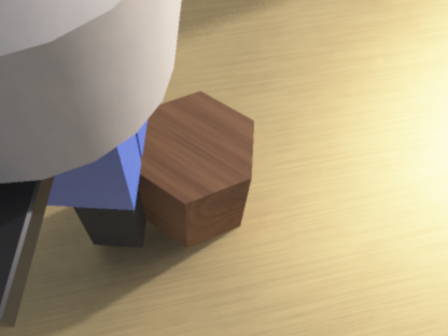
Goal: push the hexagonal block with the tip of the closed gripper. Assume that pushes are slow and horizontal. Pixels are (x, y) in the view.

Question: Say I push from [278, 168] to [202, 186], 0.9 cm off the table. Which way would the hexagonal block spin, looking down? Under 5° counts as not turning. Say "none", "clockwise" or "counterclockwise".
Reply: none
